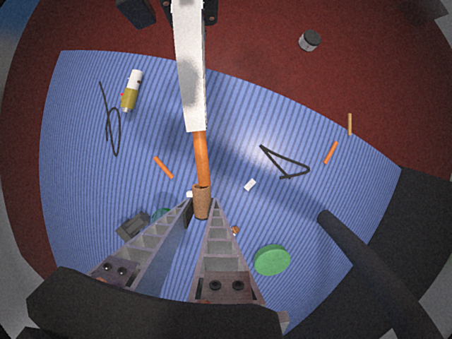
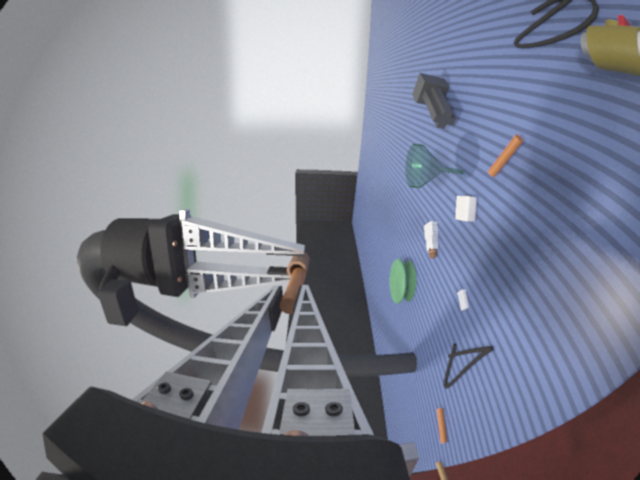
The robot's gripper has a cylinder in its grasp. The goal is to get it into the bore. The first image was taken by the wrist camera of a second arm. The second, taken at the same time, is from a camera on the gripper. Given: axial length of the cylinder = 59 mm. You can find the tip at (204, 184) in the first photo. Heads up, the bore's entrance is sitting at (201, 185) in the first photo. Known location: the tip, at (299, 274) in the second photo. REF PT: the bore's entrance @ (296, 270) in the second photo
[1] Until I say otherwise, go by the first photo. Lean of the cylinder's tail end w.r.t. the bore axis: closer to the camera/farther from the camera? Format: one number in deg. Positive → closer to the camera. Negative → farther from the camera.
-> -2

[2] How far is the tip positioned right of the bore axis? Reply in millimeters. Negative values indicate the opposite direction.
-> 3.1

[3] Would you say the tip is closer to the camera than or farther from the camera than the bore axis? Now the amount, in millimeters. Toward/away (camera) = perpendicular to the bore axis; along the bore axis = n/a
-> Farther, 1.6 mm

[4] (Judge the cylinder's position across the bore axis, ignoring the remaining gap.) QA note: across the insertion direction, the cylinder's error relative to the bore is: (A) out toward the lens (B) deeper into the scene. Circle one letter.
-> B
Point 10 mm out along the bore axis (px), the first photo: (200, 174)
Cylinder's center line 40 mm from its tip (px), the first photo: (199, 136)
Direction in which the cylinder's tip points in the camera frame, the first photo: [0.08, 0.97, 0.23]
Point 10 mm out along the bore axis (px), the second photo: (294, 275)
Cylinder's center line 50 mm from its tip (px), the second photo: (290, 300)
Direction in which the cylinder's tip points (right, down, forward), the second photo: [0.01, -0.17, 0.99]
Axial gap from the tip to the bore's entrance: 0.6 mm
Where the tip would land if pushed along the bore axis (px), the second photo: (299, 273)
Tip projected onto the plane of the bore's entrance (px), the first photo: (204, 185)

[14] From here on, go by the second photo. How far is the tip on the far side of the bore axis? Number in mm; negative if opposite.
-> 2.1
